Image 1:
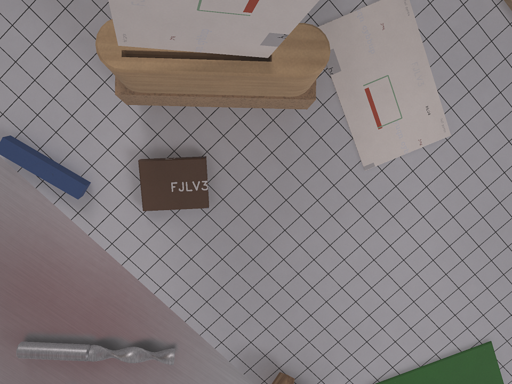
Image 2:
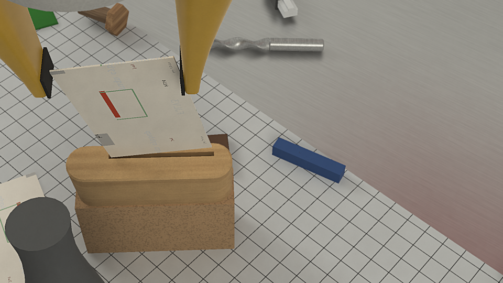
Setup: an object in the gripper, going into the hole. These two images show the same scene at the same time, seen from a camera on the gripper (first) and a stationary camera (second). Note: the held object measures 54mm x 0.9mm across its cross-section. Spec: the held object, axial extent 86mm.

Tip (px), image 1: [195, 50]
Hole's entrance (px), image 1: [197, 55]
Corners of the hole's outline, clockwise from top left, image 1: [121, 49], [271, 54], [271, 61], [121, 56]
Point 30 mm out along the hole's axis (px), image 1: [190, 26]
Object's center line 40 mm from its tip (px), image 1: [209, 8]
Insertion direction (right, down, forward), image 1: [-0.06, 0.01, 1.00]
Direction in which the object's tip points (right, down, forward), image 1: [-0.22, 0.00, 0.98]
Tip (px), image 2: [161, 151]
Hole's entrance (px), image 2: [161, 155]
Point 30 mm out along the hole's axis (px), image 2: [156, 128]
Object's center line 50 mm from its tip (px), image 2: [134, 105]
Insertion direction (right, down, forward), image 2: [-0.03, 0.45, 0.89]
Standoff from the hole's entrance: 4.6 mm
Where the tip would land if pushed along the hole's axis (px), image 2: [161, 155]
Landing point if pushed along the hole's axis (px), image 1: [196, 54]
